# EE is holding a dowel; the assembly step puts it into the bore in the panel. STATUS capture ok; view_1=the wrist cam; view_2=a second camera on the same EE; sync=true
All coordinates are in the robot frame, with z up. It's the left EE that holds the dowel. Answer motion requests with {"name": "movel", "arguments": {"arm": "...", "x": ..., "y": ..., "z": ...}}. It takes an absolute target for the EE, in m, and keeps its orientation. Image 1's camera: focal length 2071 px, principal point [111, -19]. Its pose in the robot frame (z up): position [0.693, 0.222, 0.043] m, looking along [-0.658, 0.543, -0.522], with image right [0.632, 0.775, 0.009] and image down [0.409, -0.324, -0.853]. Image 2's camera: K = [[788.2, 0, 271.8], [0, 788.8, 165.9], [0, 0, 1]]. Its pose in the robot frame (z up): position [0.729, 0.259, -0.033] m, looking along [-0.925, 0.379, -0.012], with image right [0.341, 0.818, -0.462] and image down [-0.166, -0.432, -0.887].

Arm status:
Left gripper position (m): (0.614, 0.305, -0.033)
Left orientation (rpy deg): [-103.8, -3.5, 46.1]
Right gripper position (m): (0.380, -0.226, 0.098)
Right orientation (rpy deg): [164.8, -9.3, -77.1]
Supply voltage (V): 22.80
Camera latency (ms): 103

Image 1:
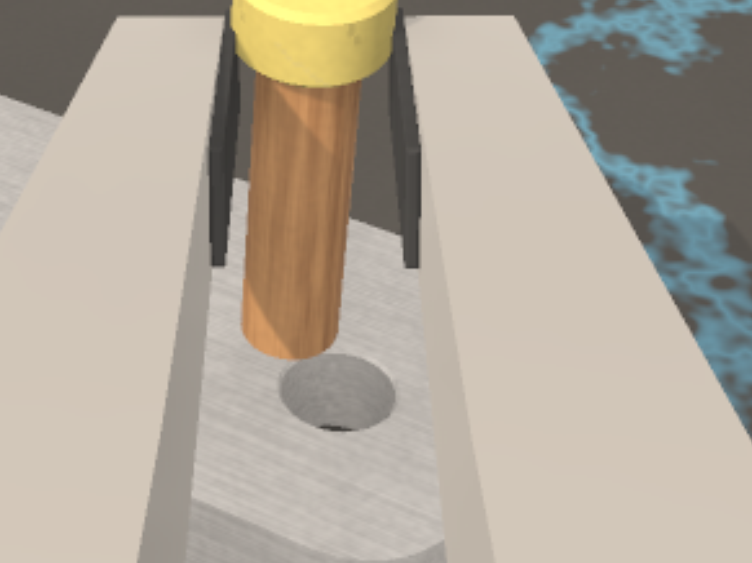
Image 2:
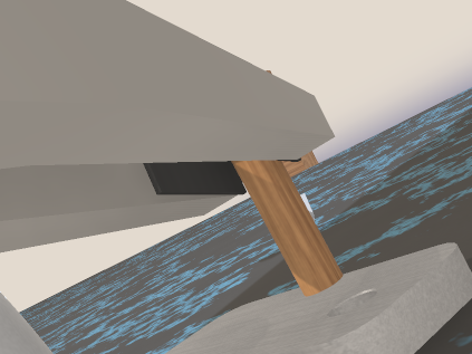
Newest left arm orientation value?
[-103.8, -3.5, 46.1]

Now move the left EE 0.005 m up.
{"name": "movel", "arguments": {"arm": "left", "x": 0.614, "y": 0.305, "z": -0.028}}
